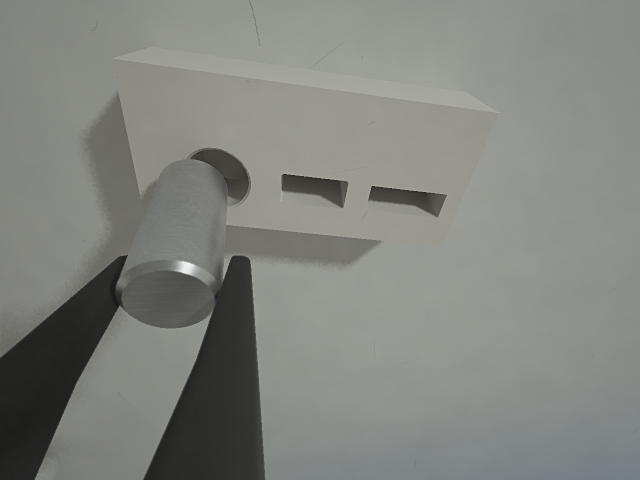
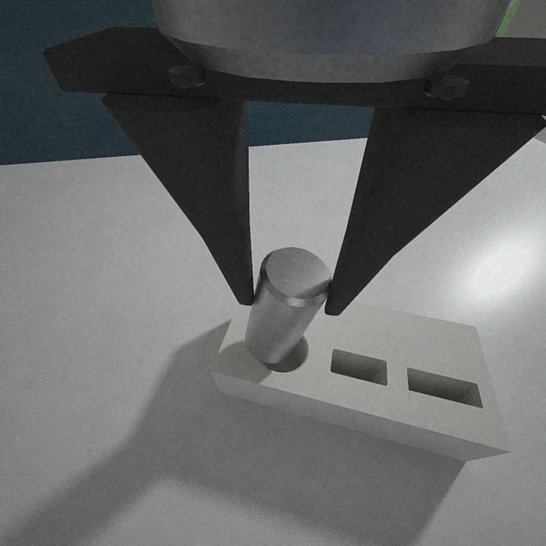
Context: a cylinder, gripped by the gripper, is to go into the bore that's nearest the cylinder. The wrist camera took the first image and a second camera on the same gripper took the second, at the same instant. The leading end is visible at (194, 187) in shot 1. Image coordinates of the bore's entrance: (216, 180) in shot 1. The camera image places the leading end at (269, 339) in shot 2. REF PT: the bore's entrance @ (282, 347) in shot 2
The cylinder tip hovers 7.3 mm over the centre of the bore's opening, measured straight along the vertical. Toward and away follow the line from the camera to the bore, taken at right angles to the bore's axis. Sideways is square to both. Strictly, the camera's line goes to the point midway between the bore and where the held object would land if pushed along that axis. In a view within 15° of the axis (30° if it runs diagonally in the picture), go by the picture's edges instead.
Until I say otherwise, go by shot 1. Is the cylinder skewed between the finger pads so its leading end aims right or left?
Left
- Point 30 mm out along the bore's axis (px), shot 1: (197, 216)
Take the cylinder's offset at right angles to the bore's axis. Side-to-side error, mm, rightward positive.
-6 mm
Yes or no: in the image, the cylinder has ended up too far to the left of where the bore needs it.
Yes
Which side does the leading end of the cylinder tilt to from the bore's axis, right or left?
Left
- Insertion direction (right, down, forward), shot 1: [-0.01, -0.59, 0.81]
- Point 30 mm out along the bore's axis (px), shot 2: (284, 320)
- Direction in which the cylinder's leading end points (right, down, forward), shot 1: [-0.18, -0.62, 0.76]
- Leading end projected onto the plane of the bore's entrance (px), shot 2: (269, 345)
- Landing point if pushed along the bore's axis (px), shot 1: (199, 180)
